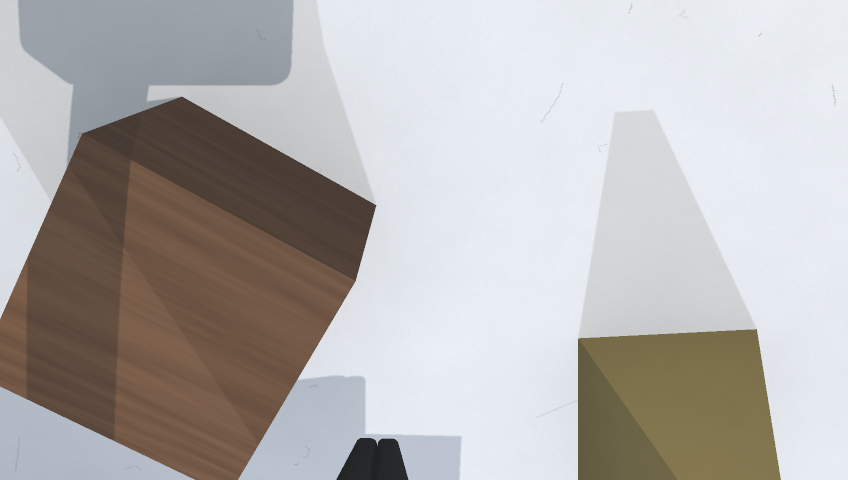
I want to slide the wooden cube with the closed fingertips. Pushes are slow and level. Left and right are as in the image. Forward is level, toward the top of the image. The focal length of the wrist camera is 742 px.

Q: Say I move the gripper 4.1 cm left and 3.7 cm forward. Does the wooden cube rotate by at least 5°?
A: Yes

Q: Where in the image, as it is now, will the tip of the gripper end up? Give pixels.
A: [186, 321]

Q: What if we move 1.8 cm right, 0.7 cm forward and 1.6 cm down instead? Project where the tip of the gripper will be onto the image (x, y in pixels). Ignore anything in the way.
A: [451, 407]
